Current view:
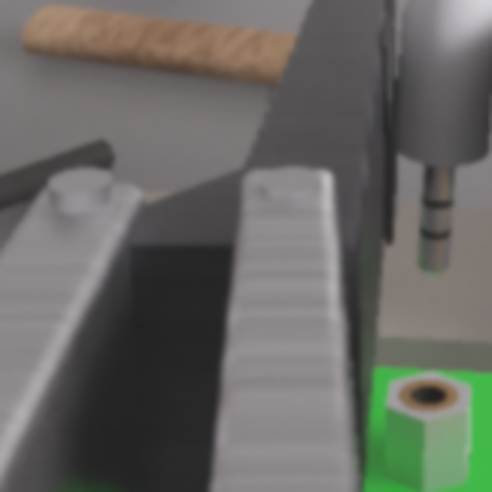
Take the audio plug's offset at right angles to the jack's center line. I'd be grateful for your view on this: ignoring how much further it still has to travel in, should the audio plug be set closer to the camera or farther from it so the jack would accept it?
farther
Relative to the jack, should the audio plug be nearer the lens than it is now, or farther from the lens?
Farther
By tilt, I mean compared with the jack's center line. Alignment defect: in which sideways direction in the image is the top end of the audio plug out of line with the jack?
Right
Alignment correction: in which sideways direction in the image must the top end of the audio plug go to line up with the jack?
Left
